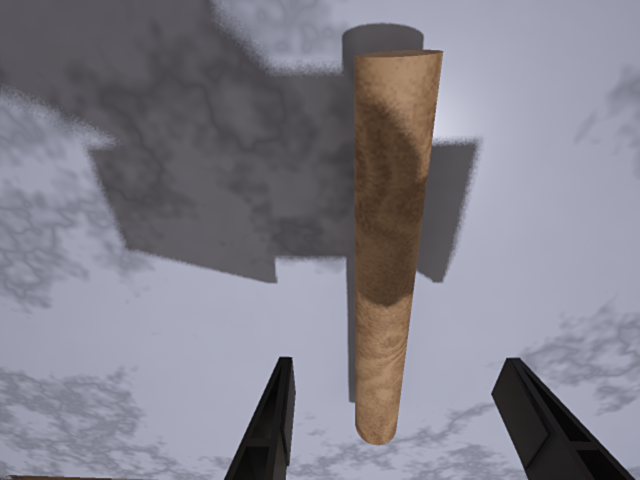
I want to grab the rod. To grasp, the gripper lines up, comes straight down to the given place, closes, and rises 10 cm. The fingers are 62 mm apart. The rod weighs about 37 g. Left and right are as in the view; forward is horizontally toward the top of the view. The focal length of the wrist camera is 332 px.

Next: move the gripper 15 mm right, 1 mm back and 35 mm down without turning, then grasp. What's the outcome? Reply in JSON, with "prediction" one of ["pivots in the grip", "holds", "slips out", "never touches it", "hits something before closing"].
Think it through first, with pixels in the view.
Open fingertips: (340, 301) and (498, 301)
Their height above the table: 7 mm
Way in: clear.
The fingers overlap it by 14 mm from their tips.
Width at the pads: 21 mm
Once gripped, the pads press on it head-on.
Weight: about 37 g
Center of mass: (382, 304), 2 mm horizontally from the middle of where it's gripped
The pads can hold that.
Answer: {"prediction": "holds"}

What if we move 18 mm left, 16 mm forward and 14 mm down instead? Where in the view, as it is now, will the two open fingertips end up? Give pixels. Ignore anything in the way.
(239, 306) and (436, 306)

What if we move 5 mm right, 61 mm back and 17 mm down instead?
(314, 427) and (453, 428)
